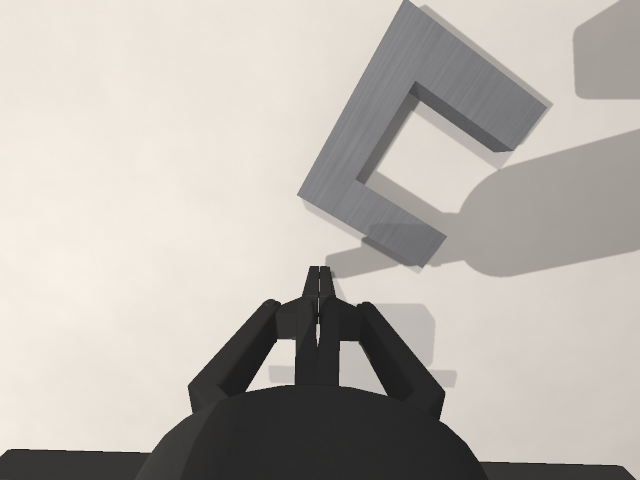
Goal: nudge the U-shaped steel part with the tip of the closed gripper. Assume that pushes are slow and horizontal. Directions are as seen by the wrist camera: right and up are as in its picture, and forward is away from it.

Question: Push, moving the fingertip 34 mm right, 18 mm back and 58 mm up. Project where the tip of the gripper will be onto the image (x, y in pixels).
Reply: (381, 177)

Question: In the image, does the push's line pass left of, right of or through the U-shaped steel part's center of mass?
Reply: Through it

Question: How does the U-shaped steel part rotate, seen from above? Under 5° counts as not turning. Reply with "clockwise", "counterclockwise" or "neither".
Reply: neither

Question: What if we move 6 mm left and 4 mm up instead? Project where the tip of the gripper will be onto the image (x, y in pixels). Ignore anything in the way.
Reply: (309, 271)
